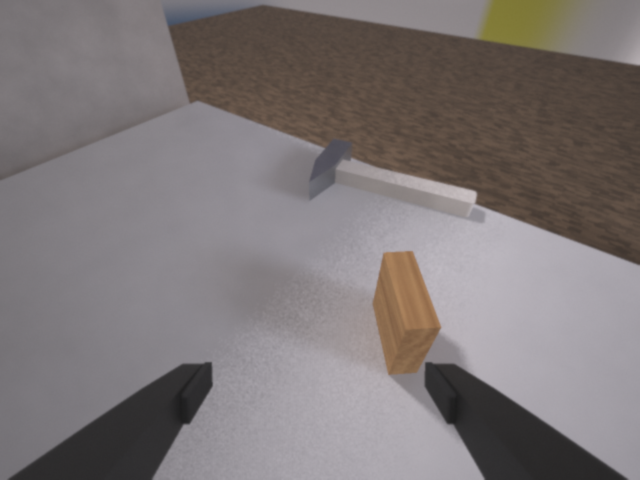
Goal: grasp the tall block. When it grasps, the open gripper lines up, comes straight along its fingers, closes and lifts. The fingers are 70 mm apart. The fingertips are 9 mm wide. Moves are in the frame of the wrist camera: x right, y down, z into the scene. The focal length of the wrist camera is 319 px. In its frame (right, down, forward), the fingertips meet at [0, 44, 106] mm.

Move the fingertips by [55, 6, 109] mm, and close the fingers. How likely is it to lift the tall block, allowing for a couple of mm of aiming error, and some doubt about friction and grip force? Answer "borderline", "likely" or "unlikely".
likely
